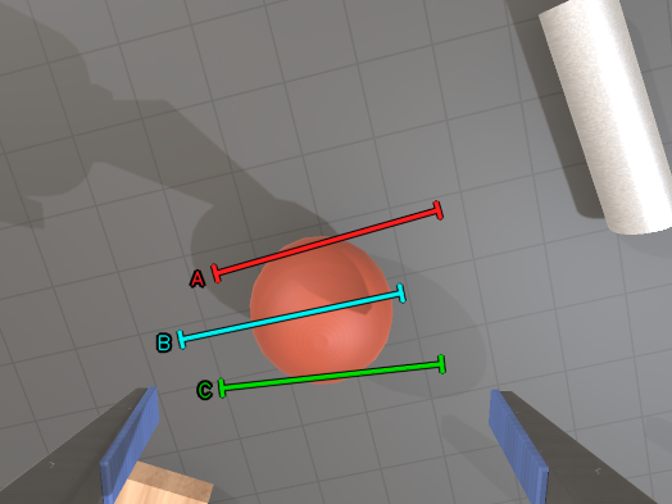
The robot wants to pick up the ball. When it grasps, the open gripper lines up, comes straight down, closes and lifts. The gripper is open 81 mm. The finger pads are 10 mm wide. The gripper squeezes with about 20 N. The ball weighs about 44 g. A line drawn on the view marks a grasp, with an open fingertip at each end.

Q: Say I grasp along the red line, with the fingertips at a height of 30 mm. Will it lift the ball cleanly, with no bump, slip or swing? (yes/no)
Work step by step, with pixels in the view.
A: Open fingertips: (215, 273) and (438, 210)
Way in: clear.
The fingers overlap it by 13 mm from their tips.
They only catch its edge, so the first finger pushes it aside.
Answer: no
